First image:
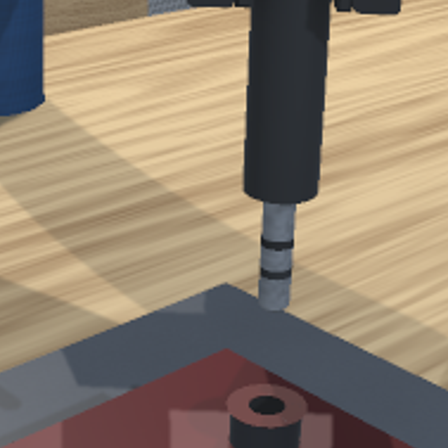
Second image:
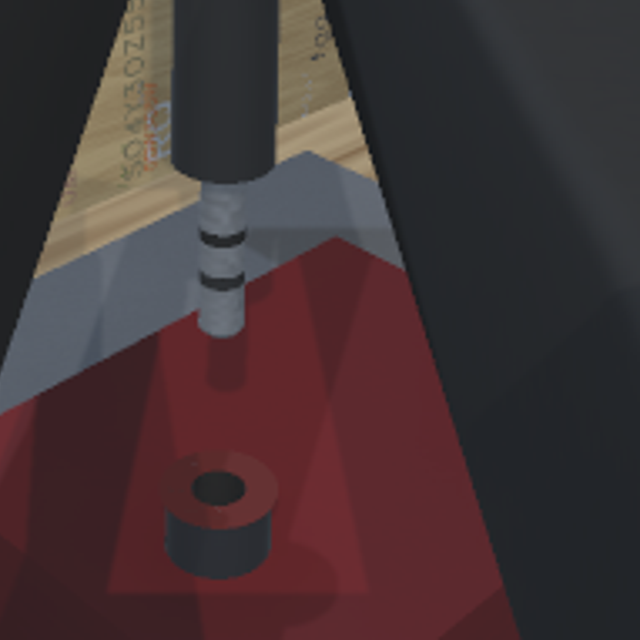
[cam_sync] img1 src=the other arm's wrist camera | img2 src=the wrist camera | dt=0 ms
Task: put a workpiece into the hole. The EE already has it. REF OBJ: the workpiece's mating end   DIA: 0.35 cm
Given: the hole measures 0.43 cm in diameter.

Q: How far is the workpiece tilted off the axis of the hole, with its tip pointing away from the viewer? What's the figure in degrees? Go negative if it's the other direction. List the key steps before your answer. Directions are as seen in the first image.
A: Tip at (273, 307)
30 mm back along its center line: (288, 42)
If it were straight, that would be at (288, 41)
The difference has a component of 0.8 px toward the viewer
At about 2.62 px/mm, that's 0.8 / 2.62 = 0.3 mm
Its upper end leans asin(0.3 / 30) = 1° that way, so its tip points away from the viewer
Answer: 1
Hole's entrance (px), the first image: (266, 405)
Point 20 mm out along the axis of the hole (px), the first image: (276, 248)
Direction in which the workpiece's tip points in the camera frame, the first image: [-0.03, 0.91, 0.41]
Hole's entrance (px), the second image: (218, 488)
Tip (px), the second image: (221, 329)
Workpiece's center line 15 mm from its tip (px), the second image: (223, 146)
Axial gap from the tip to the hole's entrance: 13.2 mm
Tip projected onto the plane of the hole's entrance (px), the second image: (218, 483)
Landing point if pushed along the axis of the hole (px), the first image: (267, 408)

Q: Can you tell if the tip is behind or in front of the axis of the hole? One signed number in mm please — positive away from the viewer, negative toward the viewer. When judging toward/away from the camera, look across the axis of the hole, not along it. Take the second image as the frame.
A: 0.6

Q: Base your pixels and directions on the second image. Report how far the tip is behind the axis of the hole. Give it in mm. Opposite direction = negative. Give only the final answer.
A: 0.6
